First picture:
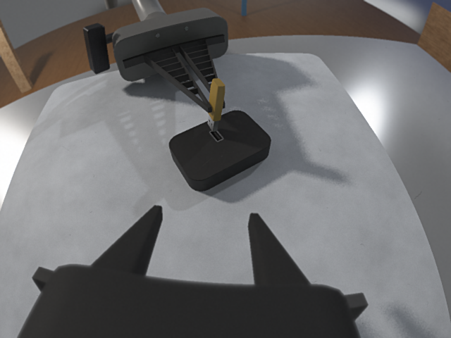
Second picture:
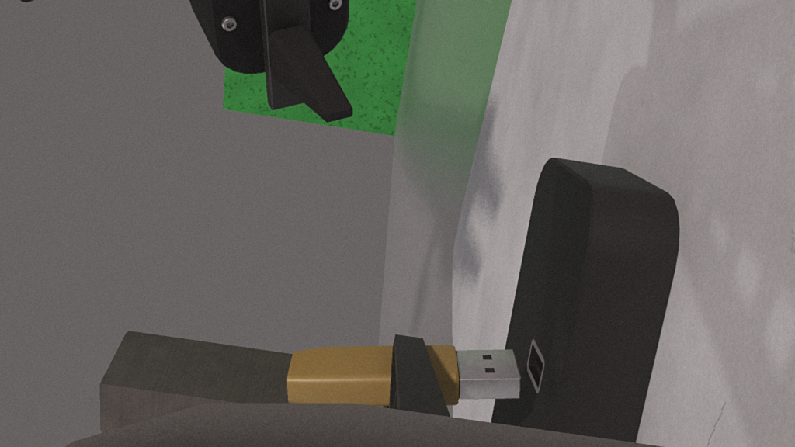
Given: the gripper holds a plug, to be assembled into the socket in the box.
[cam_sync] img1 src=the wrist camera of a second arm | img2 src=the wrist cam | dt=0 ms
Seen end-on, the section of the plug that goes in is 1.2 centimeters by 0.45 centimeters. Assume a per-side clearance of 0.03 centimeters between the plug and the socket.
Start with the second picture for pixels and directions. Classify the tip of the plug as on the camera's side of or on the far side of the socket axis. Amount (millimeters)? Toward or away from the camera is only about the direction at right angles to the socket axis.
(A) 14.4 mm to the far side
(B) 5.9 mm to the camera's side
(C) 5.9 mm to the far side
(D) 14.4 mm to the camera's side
B
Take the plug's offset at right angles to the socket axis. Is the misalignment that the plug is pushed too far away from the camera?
No
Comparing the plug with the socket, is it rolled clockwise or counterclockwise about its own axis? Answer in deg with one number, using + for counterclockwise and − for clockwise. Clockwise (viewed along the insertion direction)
-8.0
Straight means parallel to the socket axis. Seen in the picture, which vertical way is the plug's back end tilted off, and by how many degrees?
Down, 8.9°
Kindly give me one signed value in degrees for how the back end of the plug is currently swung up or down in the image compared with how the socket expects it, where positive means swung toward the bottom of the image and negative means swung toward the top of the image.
+8.9°
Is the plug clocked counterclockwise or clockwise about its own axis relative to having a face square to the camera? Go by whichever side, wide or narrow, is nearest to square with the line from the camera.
clockwise
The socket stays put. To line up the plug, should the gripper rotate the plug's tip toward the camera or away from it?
Rotate the tip 4.6° away from the camera.
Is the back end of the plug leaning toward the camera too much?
No
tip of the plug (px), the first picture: (212, 127)
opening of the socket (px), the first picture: (216, 135)
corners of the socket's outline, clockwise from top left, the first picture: (210, 132), (215, 129), (222, 138), (217, 141)
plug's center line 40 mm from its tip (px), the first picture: (218, 87)
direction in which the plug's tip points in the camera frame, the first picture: [-0.13, 0.62, 0.77]
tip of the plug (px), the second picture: (517, 373)
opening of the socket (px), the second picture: (535, 365)
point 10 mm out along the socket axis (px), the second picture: (487, 358)
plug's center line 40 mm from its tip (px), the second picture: (315, 376)
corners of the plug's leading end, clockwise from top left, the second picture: (513, 348), (521, 378), (520, 399), (513, 368)
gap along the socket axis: 4.9 mm
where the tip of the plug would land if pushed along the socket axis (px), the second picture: (540, 376)
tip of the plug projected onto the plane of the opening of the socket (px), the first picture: (212, 131)
